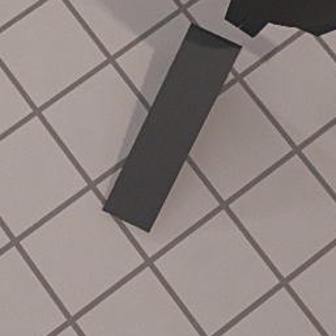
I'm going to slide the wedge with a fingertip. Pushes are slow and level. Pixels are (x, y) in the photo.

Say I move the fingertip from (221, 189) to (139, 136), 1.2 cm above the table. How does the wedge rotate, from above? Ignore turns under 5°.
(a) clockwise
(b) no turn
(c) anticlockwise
a
